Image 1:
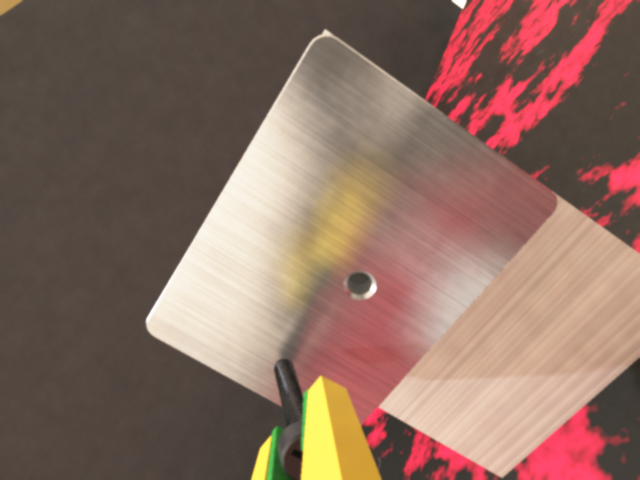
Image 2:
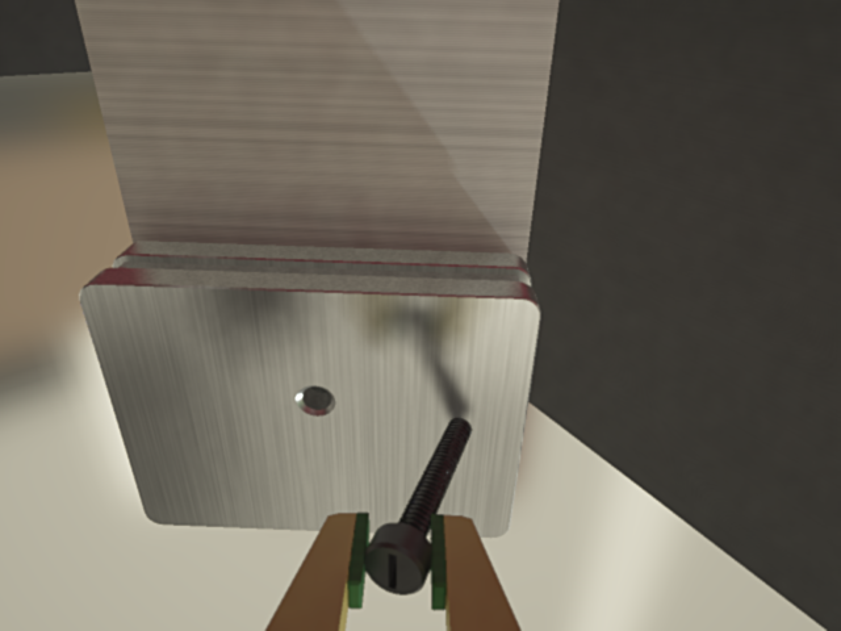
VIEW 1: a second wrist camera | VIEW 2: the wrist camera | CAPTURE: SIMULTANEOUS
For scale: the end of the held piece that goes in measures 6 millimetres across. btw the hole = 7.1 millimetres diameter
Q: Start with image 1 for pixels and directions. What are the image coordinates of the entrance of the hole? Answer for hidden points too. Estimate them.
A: (359, 285)

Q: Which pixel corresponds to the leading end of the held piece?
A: (283, 367)

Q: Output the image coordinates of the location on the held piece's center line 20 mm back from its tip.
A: (292, 401)

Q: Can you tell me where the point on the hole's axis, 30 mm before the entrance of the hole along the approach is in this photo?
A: (363, 347)

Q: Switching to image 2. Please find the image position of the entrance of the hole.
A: (315, 401)

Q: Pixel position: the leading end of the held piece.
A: (460, 427)

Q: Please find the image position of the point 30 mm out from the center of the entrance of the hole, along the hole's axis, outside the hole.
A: (287, 500)

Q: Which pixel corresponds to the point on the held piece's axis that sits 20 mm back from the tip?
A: (434, 481)

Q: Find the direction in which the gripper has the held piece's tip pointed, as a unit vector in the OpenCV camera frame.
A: [0.32, -0.38, 0.87]

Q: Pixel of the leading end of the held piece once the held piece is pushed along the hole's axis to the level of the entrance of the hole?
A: (459, 419)

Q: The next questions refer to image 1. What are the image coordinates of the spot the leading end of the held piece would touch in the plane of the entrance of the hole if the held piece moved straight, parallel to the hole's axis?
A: (284, 361)

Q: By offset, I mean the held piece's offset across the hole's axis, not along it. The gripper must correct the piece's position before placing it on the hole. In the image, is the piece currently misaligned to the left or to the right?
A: To the left

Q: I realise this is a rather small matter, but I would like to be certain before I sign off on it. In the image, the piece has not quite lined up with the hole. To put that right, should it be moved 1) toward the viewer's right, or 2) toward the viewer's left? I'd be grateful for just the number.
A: 1

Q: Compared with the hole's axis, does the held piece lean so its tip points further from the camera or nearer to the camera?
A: Further

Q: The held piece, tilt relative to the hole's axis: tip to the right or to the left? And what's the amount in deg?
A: 13° left

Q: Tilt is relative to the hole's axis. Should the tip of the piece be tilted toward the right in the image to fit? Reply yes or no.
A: yes

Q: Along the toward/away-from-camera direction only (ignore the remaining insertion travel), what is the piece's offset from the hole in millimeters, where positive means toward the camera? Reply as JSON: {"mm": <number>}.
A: {"mm": -28}

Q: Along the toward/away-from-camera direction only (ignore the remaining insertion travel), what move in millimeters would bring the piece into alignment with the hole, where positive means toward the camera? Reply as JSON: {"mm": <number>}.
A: {"mm": 28}

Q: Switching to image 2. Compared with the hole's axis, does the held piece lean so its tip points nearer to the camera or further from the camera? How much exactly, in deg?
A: 4° further

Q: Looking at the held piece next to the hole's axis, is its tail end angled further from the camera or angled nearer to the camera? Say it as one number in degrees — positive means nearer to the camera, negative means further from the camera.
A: +4

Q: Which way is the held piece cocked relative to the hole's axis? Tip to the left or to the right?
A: Right

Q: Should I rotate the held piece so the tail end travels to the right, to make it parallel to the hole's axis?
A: Yes
